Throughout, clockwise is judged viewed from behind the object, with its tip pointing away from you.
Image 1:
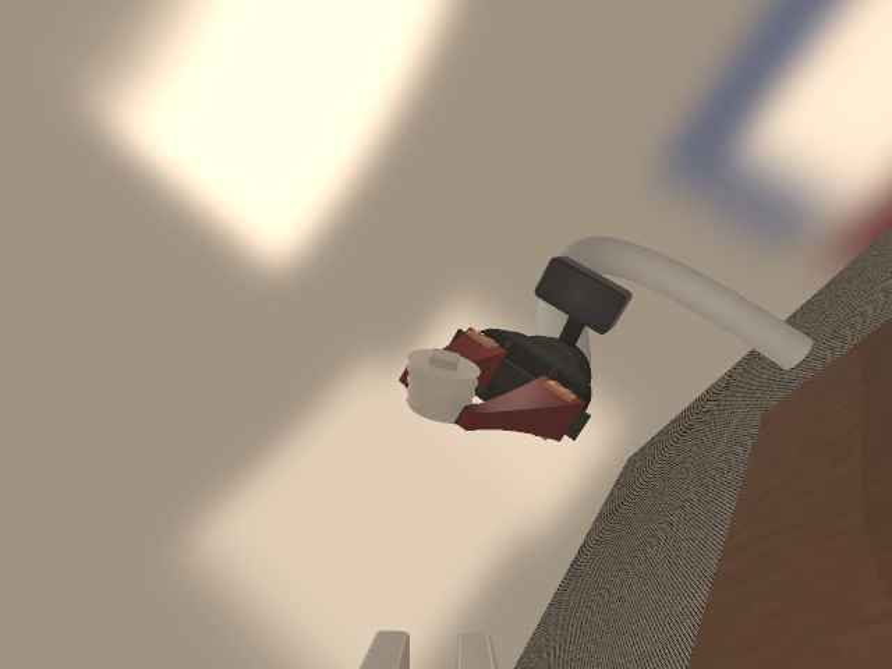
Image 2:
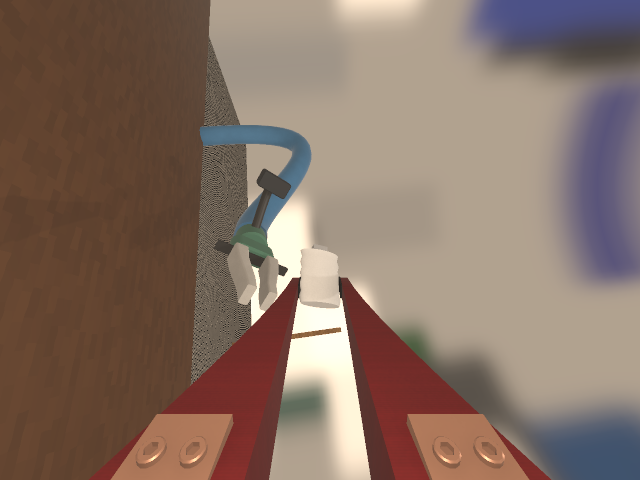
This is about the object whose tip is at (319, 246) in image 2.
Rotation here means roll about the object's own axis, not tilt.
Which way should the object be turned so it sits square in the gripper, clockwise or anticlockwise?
Anticlockwise
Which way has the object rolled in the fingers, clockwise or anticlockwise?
Clockwise
